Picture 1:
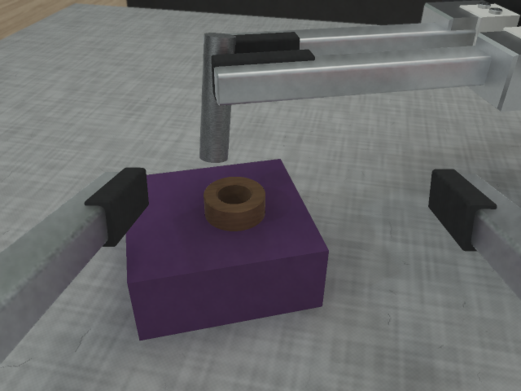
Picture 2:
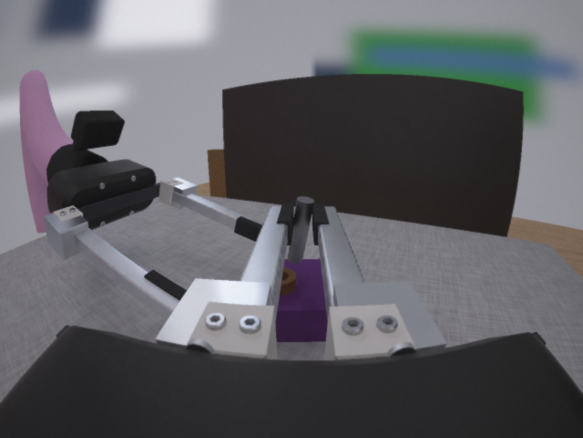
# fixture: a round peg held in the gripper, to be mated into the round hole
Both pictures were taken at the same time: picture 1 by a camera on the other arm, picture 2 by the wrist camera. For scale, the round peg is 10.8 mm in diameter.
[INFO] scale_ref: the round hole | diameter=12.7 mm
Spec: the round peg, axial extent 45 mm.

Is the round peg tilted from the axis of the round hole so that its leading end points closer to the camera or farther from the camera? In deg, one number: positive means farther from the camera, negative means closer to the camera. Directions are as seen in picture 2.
7

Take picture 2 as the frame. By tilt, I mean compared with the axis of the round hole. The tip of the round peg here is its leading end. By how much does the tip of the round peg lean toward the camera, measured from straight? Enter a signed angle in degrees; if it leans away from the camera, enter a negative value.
-7°

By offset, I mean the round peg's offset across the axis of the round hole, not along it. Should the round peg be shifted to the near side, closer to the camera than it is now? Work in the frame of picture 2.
Yes

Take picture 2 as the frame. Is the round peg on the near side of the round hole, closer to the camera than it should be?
No

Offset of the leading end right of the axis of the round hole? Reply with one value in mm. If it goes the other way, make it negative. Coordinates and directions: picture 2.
11
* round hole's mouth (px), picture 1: [234, 193]
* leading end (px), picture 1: [213, 157]
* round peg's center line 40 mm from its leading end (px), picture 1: [219, 49]
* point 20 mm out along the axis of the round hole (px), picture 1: [233, 146]
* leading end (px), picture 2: [295, 259]
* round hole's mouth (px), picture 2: [279, 275]
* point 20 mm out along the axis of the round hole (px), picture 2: [278, 249]
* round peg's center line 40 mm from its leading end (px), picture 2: [304, 206]
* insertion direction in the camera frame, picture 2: [0.01, 0.95, 0.32]
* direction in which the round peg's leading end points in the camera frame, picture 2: [-0.14, 0.89, 0.43]
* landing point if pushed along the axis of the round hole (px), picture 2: [295, 271]
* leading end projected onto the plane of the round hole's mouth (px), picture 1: [214, 179]

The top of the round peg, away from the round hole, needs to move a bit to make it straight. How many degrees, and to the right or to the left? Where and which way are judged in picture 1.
6° to the left

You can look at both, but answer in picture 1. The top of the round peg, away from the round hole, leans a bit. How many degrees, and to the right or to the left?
6° to the right
